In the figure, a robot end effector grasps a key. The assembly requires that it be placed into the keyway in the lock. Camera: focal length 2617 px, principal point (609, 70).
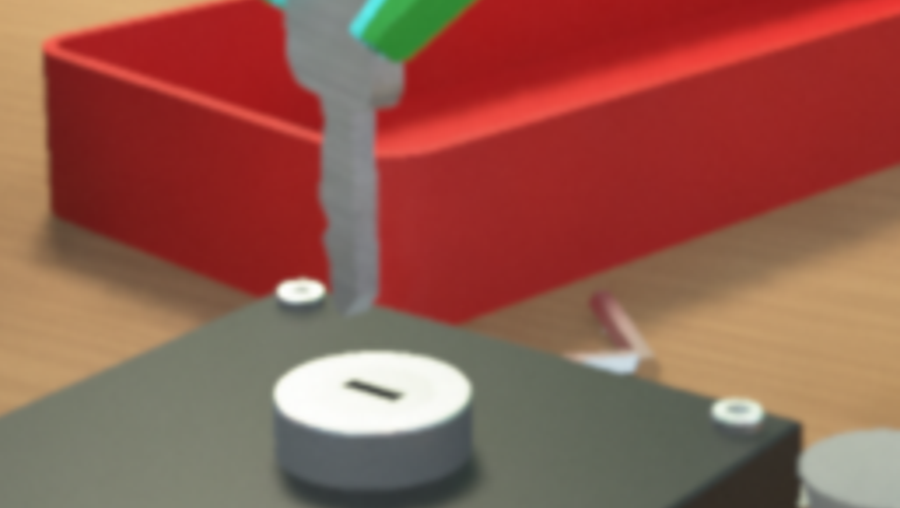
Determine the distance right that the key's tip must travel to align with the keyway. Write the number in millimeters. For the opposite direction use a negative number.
2.3

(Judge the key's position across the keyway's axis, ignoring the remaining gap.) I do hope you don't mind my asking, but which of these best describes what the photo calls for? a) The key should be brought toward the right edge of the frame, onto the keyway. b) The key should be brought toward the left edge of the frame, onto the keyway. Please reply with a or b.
a

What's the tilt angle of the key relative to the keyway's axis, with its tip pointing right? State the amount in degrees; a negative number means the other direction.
1

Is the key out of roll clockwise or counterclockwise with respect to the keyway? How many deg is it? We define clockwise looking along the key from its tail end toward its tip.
clockwise, 21°
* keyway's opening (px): (373, 390)
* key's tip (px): (350, 310)
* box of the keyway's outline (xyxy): [336, 378, 410, 403]
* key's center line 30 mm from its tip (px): (343, 43)
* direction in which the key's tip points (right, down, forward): [0.00, 0.96, 0.29]
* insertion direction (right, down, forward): [-0.01, 0.96, 0.28]
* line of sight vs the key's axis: 68°
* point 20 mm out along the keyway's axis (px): (371, 217)
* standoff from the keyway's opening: 9.7 mm
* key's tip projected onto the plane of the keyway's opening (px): (351, 393)
